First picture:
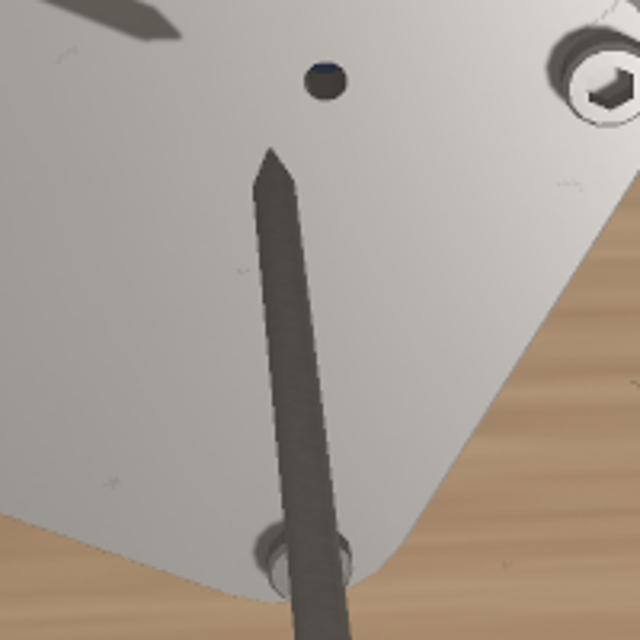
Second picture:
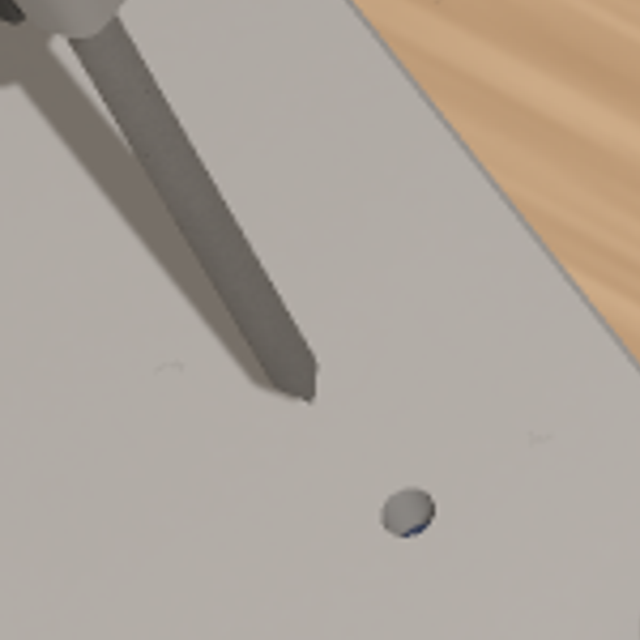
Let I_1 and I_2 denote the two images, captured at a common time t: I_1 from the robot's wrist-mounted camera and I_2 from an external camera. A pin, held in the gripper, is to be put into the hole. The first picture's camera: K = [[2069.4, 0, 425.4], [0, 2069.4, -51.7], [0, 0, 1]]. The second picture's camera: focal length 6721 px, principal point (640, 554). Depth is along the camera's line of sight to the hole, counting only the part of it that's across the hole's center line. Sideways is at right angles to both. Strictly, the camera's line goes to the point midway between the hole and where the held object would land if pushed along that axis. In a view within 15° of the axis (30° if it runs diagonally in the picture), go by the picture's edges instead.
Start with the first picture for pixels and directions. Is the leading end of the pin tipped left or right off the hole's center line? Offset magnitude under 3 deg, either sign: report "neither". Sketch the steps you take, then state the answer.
Leading end at (269, 150)
30 mm back along its center line: (313, 551)
If it were straight, that would be at (266, 503)
The difference has a component of 46.0 px right
At about 23.24 px/mm, that's 46.0 / 23.24 = 2.0 mm
Its rear end leans asin(2.0 / 30) = 4° that way, so its leading end points left
Answer: left
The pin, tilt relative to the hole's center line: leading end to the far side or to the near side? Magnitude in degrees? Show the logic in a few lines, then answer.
Leading end at (269, 150)
30 mm back along its center line: (313, 551)
If it were straight, that would be at (266, 503)
The difference has a component of 52.6 px to the far side
At about 18.41 px/mm, that's 52.6 / 18.41 = 2.9 mm
Its rear end leans asin(2.9 / 30) = 6° that way, so its leading end points to the near side
Answer: near side, 6 deg
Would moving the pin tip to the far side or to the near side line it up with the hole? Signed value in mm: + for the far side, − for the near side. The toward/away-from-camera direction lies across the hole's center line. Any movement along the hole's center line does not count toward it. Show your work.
The first picture: leading end at (269, 150), hole at (325, 81)
The second picture: leading end at (310, 399), hole at (408, 512)
Let g be the gap along the axis, d the offset away from the first picture's camera, and s the offset to the right in the first picture
s ≈ -3.3 mm
In the first picture it looks 3.7 mm out along the axis: 0.47 g + 0.88 d + 0.02 s = 3.7
In the second picture it looks 6.7 mm out along the axis: 0.54 g - 0.5 d - 0.67 s = 6.7
Solving: g = 8.2 mm, d = -0.1 mm
Answer: 0.1
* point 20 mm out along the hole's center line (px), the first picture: (333, 267)
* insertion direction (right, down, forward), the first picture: [-0.06, -0.41, 0.91]
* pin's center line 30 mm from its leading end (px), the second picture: (144, 116)
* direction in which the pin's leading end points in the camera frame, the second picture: [0.19, 0.38, 0.90]
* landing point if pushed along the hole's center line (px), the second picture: (352, 486)
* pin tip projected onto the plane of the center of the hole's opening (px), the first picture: (270, 81)
